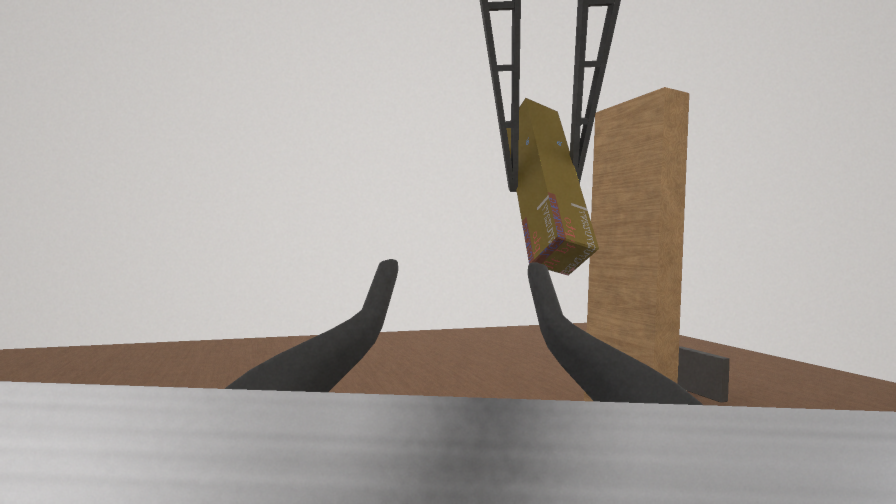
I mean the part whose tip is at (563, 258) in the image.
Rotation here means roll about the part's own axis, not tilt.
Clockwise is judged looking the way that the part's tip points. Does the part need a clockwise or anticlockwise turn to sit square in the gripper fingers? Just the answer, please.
clockwise

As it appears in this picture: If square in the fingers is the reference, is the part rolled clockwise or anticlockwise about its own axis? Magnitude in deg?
26° clockwise
